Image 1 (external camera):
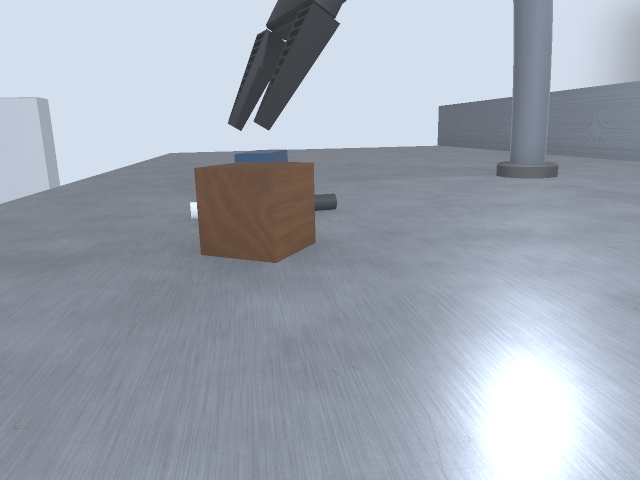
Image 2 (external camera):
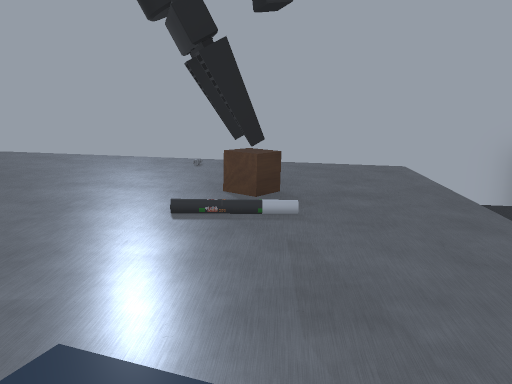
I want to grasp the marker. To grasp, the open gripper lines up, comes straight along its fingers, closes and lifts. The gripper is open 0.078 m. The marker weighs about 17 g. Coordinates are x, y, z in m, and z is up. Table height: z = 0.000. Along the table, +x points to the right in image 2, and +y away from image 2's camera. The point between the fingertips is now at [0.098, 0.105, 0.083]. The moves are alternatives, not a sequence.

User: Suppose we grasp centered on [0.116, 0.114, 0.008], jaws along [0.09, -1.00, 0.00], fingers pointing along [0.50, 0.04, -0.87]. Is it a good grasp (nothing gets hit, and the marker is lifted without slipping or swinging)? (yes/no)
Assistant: yes

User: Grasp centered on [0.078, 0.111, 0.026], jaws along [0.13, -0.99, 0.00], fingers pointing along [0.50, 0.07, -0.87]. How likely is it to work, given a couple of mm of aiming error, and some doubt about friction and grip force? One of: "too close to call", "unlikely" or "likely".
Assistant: unlikely

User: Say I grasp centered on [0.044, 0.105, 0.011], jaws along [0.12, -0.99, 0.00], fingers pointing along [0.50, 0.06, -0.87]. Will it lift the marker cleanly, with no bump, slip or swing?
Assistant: Yes.

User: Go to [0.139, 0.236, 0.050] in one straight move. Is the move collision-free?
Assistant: No

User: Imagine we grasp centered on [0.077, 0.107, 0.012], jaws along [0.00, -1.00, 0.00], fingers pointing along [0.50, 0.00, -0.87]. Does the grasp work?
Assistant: Yes

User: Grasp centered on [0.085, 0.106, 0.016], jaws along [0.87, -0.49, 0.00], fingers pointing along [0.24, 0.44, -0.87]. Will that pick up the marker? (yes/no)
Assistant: no

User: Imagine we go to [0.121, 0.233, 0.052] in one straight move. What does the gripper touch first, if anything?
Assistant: The cube

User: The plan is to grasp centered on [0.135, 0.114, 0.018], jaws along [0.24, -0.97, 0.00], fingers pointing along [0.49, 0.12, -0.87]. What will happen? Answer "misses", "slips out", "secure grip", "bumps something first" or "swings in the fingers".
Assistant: slips out

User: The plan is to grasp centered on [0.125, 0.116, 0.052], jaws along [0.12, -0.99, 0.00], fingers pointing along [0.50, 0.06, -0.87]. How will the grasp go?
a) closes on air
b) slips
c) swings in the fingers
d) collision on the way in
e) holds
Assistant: a

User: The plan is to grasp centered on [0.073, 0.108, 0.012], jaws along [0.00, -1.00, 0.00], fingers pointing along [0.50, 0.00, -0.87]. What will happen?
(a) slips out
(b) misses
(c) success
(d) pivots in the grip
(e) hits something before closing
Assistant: c

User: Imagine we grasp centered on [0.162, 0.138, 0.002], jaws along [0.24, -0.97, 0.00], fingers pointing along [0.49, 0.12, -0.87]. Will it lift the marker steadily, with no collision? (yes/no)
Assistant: no
